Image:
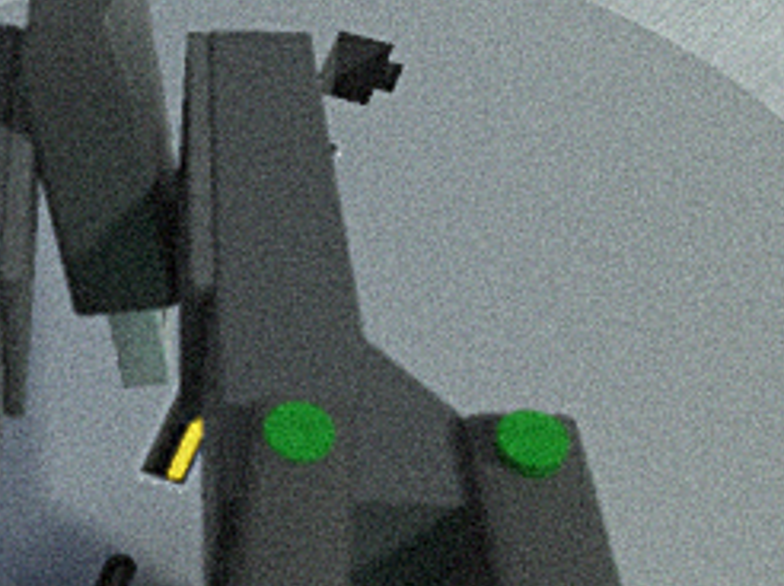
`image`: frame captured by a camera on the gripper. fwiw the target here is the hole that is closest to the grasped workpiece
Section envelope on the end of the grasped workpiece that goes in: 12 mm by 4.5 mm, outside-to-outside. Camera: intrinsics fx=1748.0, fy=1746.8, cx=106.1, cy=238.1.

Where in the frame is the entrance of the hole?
[182, 433]
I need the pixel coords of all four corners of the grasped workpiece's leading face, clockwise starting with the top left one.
[125, 295], [172, 290], [172, 385], [123, 390]
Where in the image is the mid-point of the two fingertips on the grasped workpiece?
[111, 104]
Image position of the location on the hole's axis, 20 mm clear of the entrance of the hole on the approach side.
[188, 305]
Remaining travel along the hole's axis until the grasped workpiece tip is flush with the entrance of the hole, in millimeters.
19.0 mm
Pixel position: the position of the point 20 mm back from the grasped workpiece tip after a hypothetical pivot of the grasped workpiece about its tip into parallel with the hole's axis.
[151, 188]
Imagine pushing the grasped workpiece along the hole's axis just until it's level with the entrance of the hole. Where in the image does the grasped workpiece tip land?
[146, 459]
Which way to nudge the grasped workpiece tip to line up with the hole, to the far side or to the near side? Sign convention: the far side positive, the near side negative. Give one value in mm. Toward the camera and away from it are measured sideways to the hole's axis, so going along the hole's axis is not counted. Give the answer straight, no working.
3.4
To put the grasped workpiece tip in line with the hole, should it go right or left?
right
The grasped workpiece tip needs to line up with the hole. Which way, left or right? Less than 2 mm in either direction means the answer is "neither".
right
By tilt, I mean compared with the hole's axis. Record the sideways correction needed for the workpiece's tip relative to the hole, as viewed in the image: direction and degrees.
Left, 9.1°
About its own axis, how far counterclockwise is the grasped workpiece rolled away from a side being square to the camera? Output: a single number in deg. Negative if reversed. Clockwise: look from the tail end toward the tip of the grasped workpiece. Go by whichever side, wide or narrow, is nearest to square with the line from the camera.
-9.2
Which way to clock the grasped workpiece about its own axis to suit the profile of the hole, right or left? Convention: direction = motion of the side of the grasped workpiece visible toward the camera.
left
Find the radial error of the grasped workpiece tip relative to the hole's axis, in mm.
4.9
